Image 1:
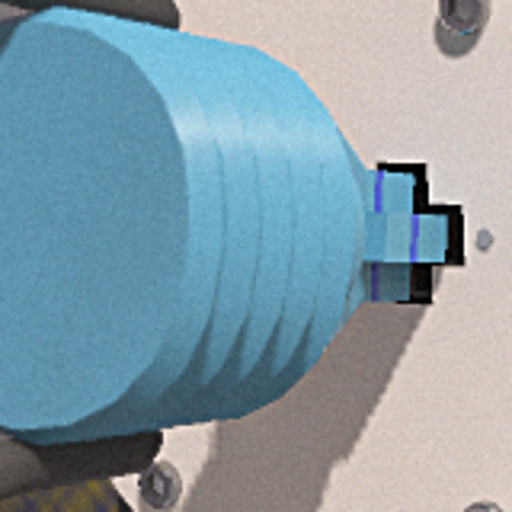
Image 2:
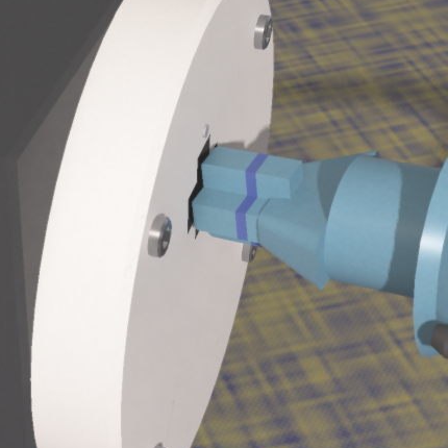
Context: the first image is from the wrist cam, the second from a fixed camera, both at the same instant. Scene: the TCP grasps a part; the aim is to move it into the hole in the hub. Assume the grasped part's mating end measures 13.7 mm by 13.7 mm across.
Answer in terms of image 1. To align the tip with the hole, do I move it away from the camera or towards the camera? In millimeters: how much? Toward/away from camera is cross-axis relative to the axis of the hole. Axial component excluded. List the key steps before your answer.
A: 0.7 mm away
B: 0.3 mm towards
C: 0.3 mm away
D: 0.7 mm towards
Image 1: tip at [392, 237], hole at [404, 233]
Image 2: tip at [211, 191], hole at [202, 187]
Let g be the gap along the axis, d the offset away from image 1's camera, and s the offset downward in image 1
s ≈ 0.1 mm
In image 1 it looks 1.3 mm out along the axis: 0.59 g + 0.81 d = 1.3
In image 2 it looks 1.4 mm out along the axis: 0.98 g + 0.16 d + 0.13 s = 1.4
Solving: g = 1.3 mm, d = 0.7 mm
So: D
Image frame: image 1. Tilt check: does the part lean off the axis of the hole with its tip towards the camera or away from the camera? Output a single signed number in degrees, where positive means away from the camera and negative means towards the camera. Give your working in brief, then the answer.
If it were straight, the part would be seen about 36° from end-on
It's seen about 28° from end-on
Its back end leans 36 - 28 = 8° towards the camera, so its tip points away from the camera
So: +8
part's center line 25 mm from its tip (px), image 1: [267, 232]
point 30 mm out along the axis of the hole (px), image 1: [221, 274]
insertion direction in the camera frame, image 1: [0.46, -0.11, 0.88]
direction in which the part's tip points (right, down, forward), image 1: [0.35, 0.04, 0.94]
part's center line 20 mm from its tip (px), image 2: [337, 215]
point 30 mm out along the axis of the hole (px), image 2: [403, 226]
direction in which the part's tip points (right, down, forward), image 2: [-0.82, -0.17, 0.55]
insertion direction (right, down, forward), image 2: [-0.91, -0.19, 0.38]
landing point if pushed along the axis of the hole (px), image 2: [202, 189]
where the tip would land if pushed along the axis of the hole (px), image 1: [399, 235]
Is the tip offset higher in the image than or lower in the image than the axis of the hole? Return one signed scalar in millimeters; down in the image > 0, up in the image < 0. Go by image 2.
+0.3
